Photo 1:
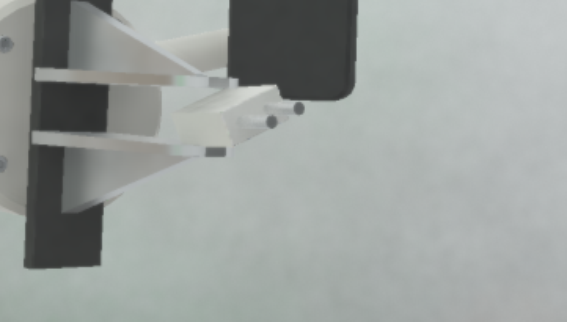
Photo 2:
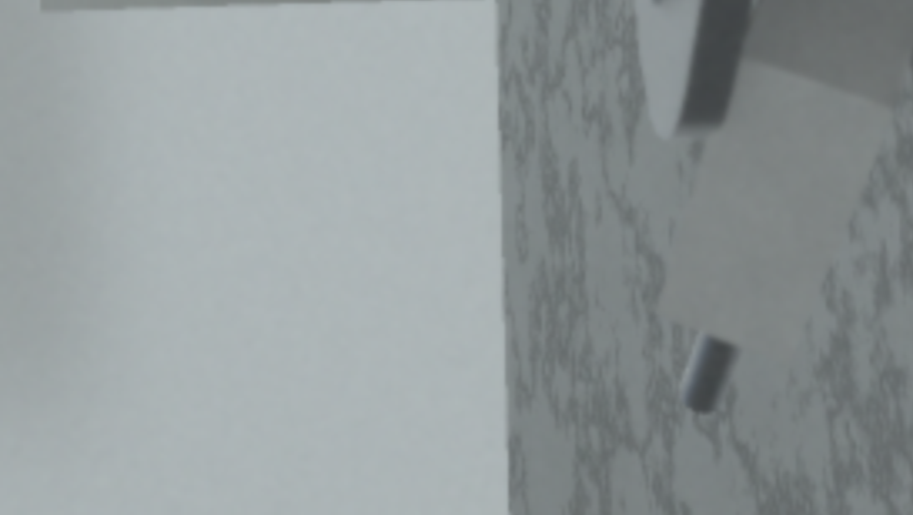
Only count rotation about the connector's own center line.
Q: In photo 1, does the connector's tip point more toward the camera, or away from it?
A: toward

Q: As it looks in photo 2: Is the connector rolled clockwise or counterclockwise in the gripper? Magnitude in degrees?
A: clockwise, 24.5°

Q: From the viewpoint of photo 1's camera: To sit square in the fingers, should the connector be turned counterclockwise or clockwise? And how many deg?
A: clockwise, 24.5°

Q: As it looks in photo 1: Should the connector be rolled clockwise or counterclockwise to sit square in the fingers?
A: clockwise

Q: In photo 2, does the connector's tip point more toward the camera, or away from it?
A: away
